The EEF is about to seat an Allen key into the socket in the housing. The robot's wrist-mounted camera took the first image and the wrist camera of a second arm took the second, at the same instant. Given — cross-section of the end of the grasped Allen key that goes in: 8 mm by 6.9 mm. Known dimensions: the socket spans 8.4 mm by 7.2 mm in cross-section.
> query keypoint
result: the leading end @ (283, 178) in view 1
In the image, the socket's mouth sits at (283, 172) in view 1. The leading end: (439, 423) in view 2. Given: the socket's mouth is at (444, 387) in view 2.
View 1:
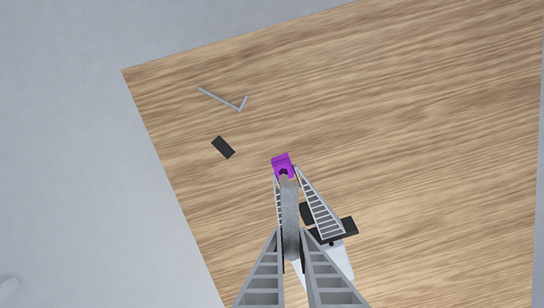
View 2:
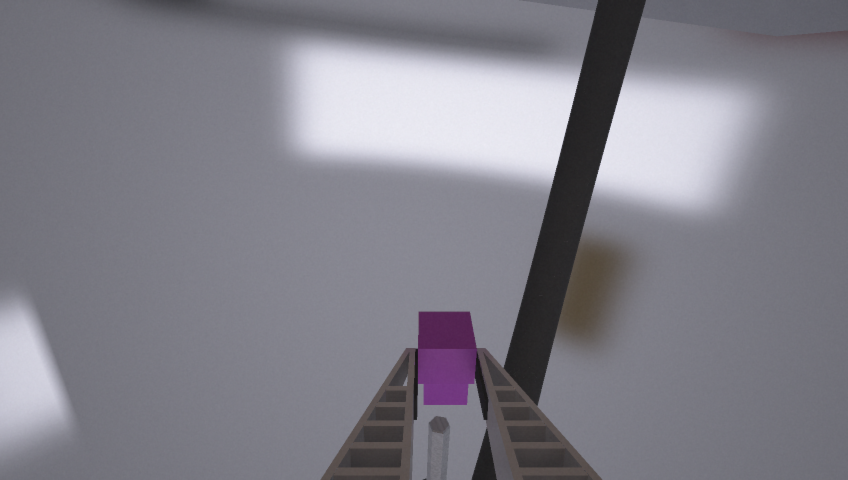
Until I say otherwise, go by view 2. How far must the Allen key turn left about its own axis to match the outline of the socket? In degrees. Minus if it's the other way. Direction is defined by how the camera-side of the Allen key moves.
18
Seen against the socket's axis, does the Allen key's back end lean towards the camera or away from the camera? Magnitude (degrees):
1° away
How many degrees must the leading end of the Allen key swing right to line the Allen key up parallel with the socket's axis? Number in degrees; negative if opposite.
-1
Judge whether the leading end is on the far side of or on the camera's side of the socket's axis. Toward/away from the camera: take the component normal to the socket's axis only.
far side
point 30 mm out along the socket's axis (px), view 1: (284, 187)
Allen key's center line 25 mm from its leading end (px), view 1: (285, 191)
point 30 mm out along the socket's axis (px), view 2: (442, 448)
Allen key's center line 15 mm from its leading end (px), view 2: (438, 450)
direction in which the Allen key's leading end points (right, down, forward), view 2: [0.02, -0.90, -0.44]
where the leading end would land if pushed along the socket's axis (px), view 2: (440, 377)
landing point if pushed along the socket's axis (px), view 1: (282, 168)
